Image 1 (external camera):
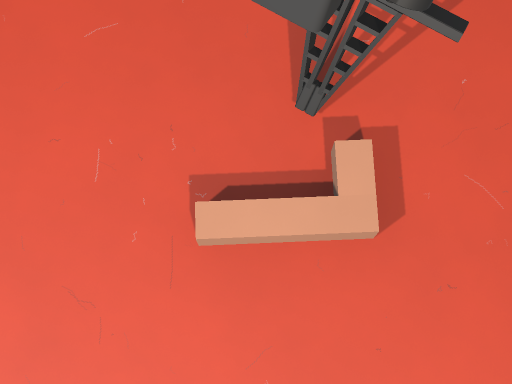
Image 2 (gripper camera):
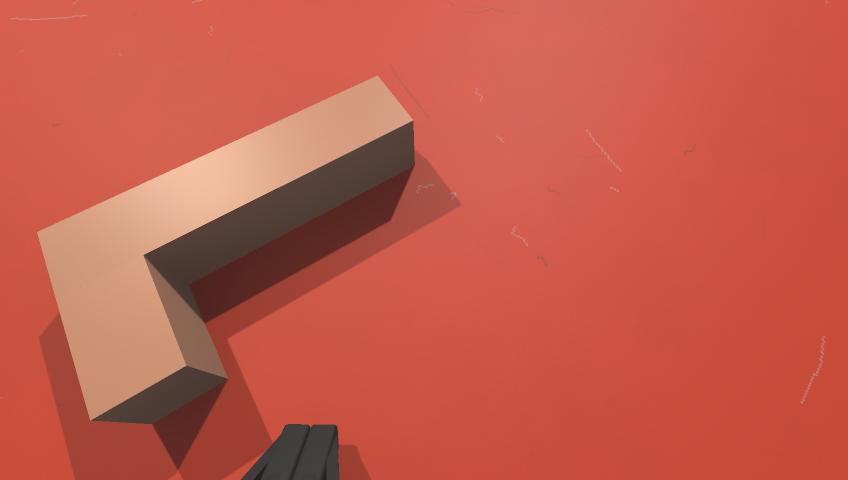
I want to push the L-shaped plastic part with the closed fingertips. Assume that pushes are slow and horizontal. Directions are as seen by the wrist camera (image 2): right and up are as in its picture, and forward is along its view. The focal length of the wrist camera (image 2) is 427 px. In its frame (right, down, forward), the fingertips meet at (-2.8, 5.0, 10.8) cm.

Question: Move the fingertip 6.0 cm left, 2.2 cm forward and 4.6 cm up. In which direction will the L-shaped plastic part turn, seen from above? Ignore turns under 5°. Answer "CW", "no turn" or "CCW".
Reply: CW
